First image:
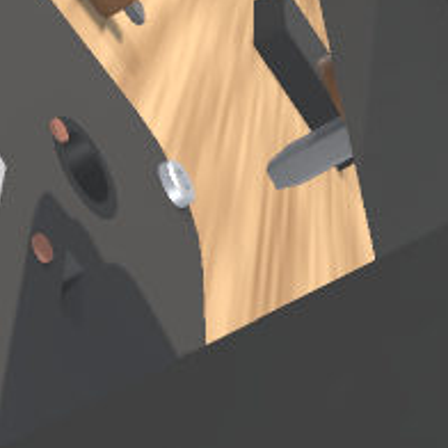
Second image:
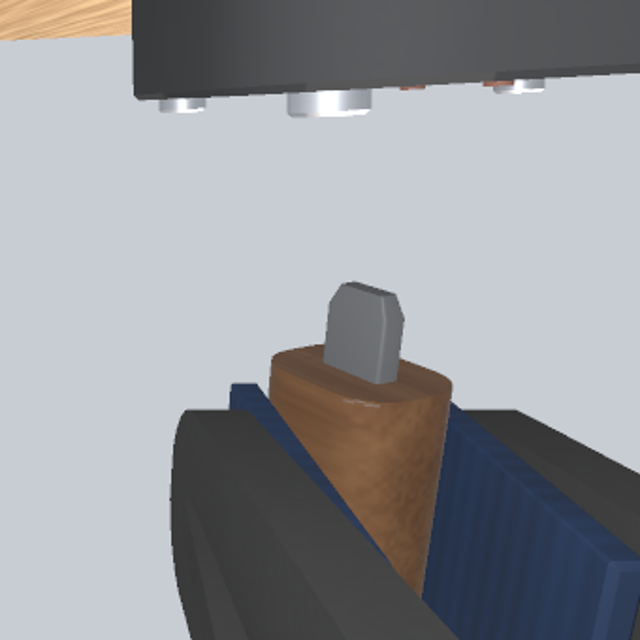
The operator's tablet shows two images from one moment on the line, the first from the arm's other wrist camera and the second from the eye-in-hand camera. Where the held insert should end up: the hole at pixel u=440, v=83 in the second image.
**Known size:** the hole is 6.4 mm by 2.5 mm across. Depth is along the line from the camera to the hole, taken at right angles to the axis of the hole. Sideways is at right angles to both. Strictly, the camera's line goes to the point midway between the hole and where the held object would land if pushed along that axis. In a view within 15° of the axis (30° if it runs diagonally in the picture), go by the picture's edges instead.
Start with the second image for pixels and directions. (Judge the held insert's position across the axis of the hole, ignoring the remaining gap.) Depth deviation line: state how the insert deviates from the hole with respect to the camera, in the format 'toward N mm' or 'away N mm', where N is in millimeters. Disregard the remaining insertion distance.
away 3.8 mm
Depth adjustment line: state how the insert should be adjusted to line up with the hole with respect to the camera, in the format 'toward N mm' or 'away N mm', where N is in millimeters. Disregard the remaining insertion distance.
toward 3.8 mm
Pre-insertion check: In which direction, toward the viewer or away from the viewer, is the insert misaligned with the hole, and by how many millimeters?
Away from the viewer, 3.8 mm
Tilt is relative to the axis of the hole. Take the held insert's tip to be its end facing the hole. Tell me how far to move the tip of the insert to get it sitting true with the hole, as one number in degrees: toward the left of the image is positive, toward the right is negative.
4.5°
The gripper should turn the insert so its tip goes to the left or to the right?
So the tip goes to the left.
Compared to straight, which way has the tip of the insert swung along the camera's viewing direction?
Toward the camera
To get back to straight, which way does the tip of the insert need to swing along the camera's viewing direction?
Away from the camera
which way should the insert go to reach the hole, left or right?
right
